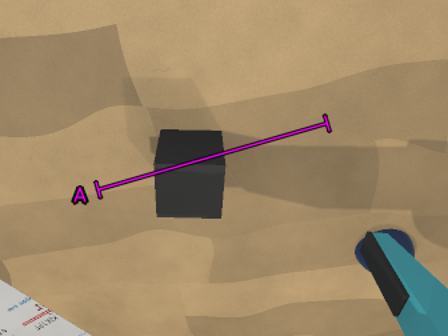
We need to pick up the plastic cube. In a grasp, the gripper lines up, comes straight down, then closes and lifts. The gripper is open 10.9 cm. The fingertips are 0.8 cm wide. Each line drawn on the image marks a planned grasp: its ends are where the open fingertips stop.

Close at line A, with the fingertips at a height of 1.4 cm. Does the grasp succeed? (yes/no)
yes
